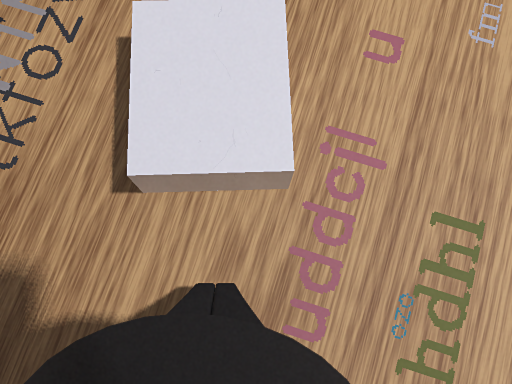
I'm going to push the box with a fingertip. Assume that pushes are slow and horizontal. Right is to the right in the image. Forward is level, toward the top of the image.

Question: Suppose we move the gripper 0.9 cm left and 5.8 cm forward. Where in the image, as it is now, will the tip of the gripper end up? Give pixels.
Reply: (191, 129)

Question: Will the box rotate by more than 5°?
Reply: Yes
